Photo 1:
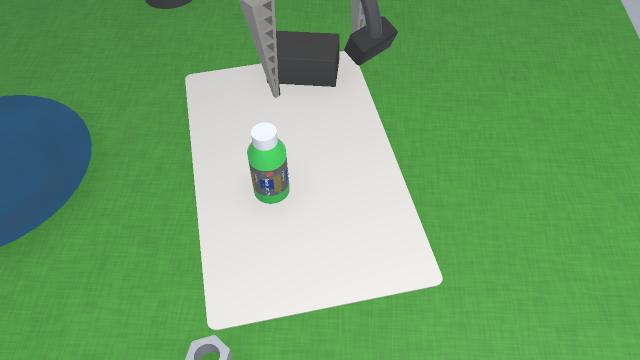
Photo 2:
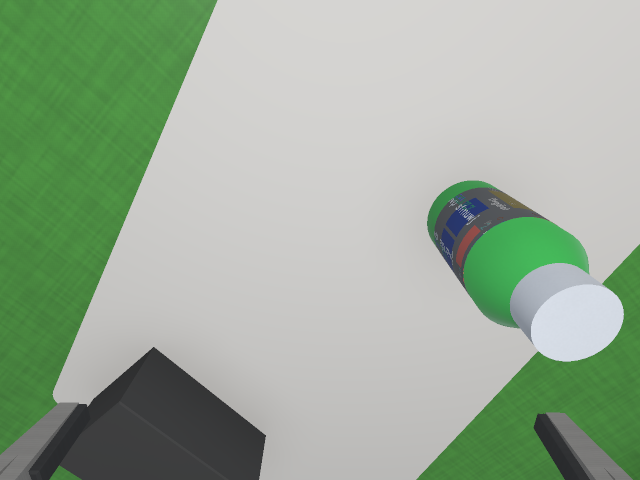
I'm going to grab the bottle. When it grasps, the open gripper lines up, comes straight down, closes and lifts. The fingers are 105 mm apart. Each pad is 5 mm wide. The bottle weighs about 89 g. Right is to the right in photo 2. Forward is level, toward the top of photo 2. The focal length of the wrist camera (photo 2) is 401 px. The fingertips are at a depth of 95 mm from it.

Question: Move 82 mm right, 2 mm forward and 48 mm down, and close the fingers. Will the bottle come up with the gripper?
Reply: Yes.

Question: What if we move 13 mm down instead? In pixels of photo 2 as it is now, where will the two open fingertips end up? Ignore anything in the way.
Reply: (115, 373) and (510, 381)

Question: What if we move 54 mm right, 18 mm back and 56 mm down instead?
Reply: (318, 335) and (592, 341)

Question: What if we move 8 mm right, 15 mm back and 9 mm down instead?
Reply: (149, 428) and (535, 436)

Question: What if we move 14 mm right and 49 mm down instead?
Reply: (203, 302) and (504, 309)
